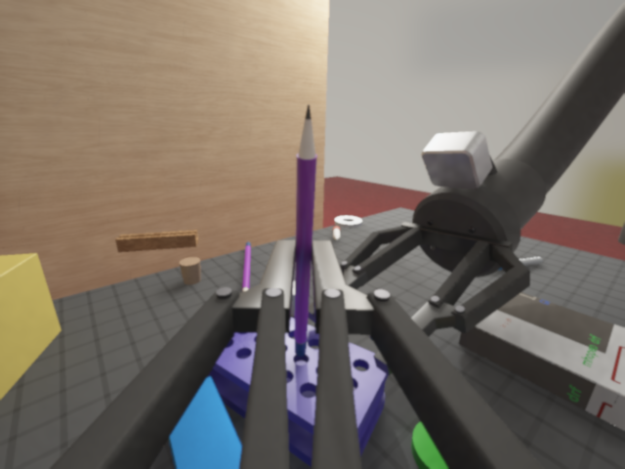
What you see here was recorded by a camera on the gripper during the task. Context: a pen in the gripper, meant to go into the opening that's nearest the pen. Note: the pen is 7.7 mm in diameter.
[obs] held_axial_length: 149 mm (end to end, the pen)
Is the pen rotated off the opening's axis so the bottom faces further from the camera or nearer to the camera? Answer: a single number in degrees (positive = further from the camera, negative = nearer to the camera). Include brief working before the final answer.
If it were straight, the pen would be seen about 48° from end-on
It's seen about 31° from end-on
Its rear end leans 48 - 31 = 17° nearer to the camera, so its bottom points further from the camera
Final answer: 17

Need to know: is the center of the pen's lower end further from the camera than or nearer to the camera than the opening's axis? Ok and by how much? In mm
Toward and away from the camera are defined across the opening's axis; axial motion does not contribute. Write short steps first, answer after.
Bottom at x=300, y=351, opening at x=301, y=358
Gap along the axis ≈ 1.0 mm
Pushed straight in, it lands at x=300, y=352
Its miss has a component of 6.1 px further from the camera
Scale that way ≈ 1.17 px/mm
Offset = 6.1 / 1.17 = 5.2 mm
Final answer: further, 5.2 mm

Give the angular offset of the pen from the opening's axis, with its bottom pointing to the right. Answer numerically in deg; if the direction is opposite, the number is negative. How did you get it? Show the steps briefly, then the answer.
Bottom at x=300, y=351
50 mm back along its center line: x=301, y=299
If it were straight, that would be at x=300, y=281
The difference has a component of 1.7 px to the right
At about 1.79 px/mm, that's 1.7 / 1.79 = 0.9 mm
Its rear end leans asin(0.9 / 50) = 1° that way, so its bottom points to the left
Final answer: -1
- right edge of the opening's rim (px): x=309, y=358
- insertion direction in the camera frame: [0.00, 0.95, 0.32]
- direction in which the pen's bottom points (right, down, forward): [-0.03, 0.80, 0.59]
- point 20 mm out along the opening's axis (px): x=301, y=332
